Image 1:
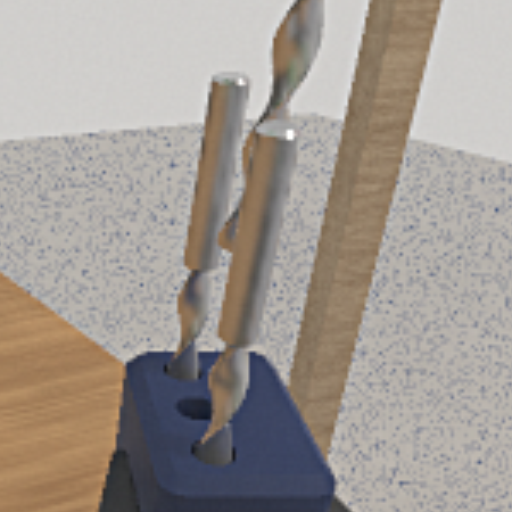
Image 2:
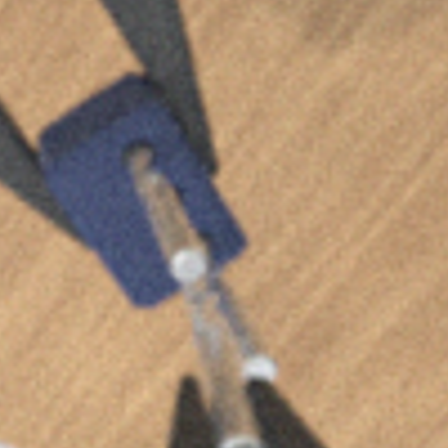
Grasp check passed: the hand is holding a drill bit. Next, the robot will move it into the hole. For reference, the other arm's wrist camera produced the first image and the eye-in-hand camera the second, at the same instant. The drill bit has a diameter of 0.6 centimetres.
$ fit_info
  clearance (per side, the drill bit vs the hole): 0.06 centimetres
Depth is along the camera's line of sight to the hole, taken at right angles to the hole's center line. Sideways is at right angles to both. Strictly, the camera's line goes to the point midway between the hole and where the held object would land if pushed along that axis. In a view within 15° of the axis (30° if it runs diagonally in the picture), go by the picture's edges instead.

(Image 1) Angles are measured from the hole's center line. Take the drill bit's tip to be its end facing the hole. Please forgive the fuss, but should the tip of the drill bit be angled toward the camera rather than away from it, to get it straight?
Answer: Yes

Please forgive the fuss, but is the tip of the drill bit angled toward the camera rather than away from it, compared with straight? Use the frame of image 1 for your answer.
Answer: No

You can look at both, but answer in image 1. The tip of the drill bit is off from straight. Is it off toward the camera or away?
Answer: away

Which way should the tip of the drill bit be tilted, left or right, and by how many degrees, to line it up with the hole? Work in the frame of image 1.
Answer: Right, 5.2 degrees

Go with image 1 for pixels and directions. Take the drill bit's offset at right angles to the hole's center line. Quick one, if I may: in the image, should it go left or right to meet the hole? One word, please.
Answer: left

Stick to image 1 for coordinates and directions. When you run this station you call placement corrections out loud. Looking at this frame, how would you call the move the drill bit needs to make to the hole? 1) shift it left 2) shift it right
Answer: 1

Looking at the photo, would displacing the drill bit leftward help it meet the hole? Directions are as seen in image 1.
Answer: Yes
